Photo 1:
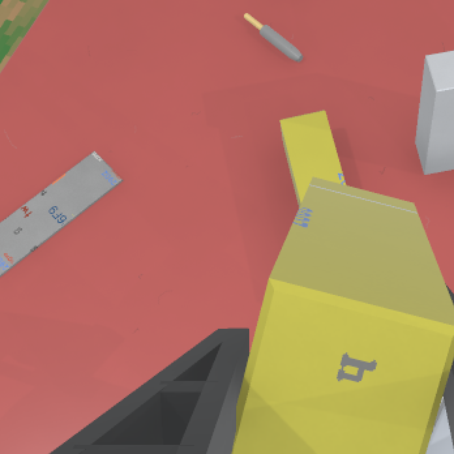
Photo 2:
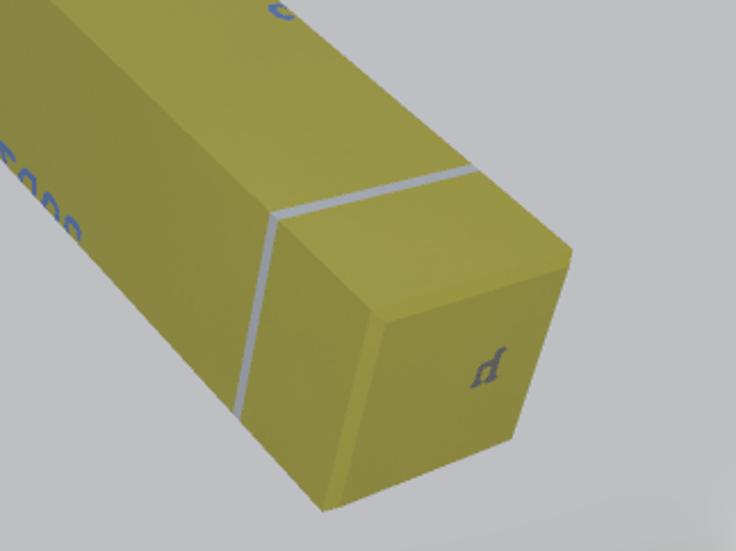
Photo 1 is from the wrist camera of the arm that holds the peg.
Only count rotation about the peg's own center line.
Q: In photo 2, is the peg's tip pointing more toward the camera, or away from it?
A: toward
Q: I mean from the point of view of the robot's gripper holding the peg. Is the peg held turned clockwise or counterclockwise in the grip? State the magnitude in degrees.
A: clockwise, 15°
